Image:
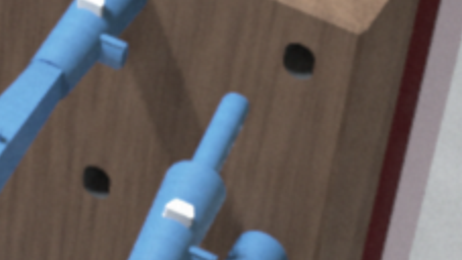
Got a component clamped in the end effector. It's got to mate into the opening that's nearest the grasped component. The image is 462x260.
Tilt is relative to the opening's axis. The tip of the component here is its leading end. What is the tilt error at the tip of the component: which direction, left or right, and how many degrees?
Left, 7°
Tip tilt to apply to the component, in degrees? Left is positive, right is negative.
-7°
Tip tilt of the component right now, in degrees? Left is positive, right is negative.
+7°
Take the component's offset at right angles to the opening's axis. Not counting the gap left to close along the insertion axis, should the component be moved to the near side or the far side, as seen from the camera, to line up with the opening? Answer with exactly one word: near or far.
near
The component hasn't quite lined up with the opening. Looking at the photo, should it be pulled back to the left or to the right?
It should be pulled back to the right.
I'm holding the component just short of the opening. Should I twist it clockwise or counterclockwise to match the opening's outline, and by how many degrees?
Counterclockwise, 8 degrees.
